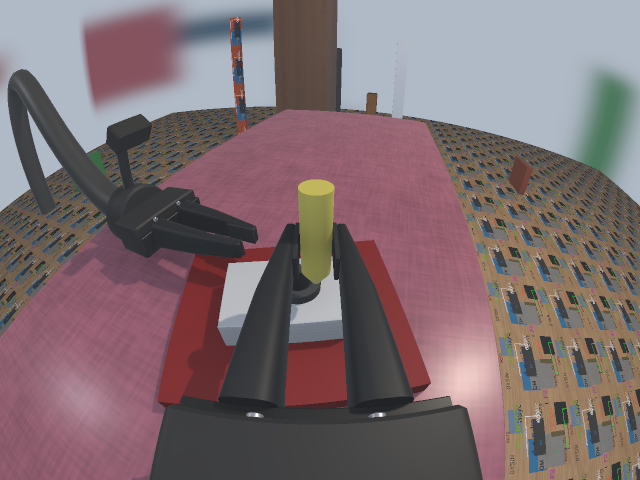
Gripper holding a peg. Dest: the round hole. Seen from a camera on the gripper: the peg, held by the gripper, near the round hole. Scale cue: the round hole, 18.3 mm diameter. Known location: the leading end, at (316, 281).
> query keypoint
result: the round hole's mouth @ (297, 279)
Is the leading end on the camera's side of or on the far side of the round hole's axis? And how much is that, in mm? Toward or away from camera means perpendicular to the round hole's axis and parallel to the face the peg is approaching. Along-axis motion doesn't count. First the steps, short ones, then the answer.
Leading end at (316, 281), round hole at (297, 279)
Gap along the axis ≈ 13.1 mm
Pushed straight in, it lands at (316, 294)
Its miss has a component of 15.8 px towards the camera
Scale that way ≈ 1.07 px/mm
Offset = 15.8 / 1.07 = 14.8 mm
Answer: Camera's side, 14.8 mm
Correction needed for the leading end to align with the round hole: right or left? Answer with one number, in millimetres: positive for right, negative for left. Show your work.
Leading end at (316, 281), round hole at (297, 279)
Gap along the axis ≈ 13.1 mm
Pushed straight in, it lands at (316, 294)
Its miss has a component of 18.2 px right
Scale that way ≈ 1.45 px/mm
Offset = 18.2 / 1.45 = 12.6 mm
Answer: -12.6
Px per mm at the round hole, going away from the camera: 1.0
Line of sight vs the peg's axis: 44°
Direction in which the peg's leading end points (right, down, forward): [0.00, 0.79, 0.61]
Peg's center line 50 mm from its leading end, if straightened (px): (316, 214)
